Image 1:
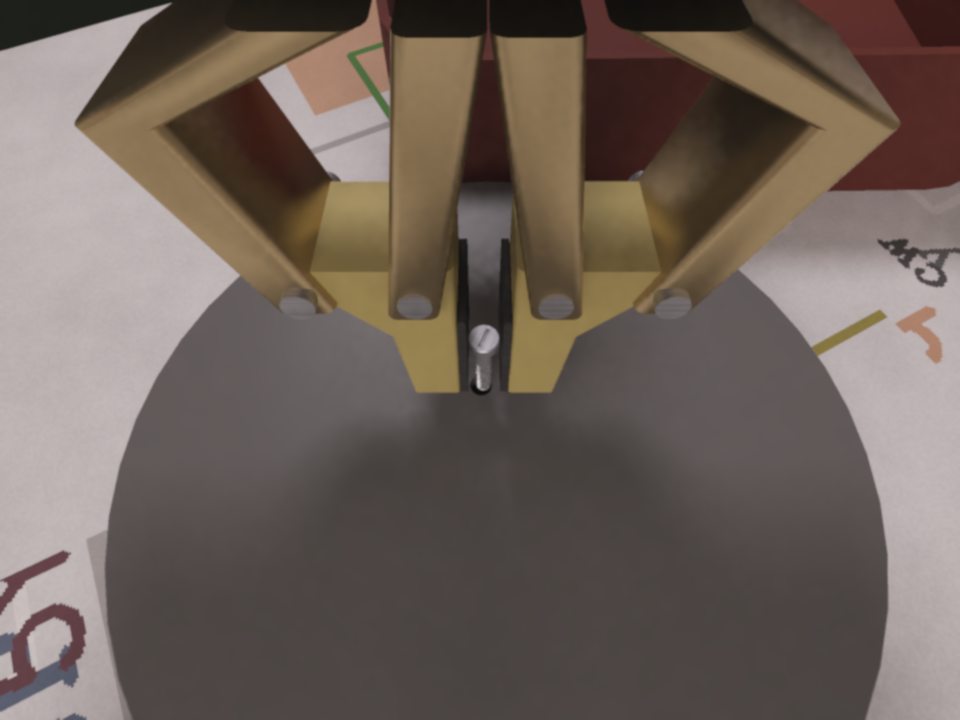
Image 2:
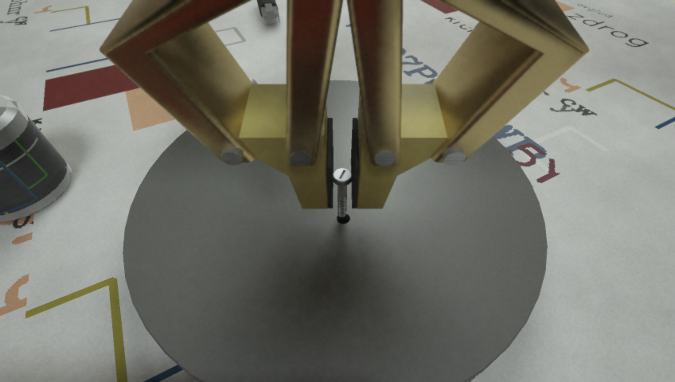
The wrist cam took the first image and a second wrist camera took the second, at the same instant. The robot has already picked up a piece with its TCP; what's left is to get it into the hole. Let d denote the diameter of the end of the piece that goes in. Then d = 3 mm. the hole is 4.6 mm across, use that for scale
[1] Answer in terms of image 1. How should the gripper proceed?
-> Move the piece 0.6 mm away from the camera. Then push it straight in.

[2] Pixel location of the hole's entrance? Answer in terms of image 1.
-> [481, 385]

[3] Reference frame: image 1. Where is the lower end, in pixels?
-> [483, 383]

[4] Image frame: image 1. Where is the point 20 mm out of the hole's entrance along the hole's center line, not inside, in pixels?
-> [481, 336]

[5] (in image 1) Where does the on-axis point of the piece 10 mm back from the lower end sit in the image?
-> [483, 361]

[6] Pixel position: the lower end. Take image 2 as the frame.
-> [342, 213]

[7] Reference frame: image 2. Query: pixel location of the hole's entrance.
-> [343, 218]

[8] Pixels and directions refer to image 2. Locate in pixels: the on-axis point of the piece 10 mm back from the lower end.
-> [342, 194]

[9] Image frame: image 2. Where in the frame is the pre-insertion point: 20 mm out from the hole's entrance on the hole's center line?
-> [343, 177]

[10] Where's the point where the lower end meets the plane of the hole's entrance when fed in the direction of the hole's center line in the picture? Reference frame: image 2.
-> [342, 217]

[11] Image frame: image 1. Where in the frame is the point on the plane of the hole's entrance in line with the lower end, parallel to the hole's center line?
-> [483, 387]
